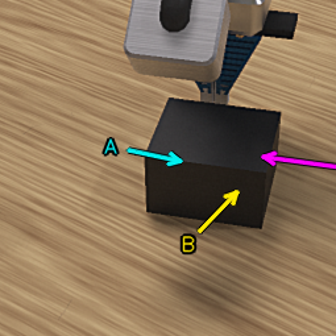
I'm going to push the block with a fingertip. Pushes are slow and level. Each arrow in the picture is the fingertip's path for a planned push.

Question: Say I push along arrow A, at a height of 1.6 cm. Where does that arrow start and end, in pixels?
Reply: From [129, 150] to [180, 161]

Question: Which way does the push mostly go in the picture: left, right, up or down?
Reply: right

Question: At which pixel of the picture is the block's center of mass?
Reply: [214, 161]

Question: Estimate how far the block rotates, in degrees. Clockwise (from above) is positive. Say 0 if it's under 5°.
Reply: 0
